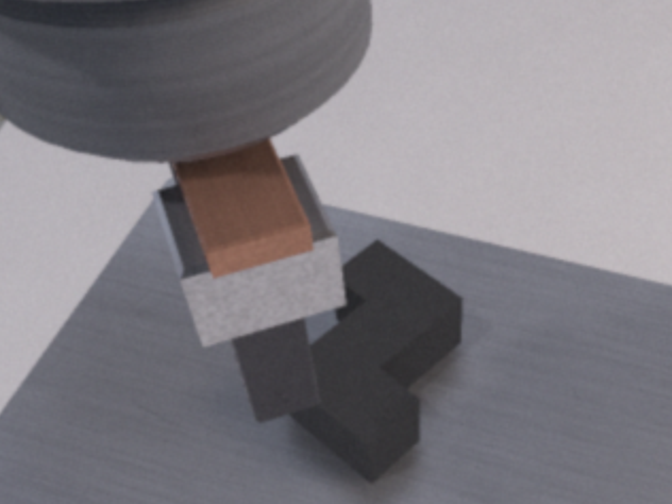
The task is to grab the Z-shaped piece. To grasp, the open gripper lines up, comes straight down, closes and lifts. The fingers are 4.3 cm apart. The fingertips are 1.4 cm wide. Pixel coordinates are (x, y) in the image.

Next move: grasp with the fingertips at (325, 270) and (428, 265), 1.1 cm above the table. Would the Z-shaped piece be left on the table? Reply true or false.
true
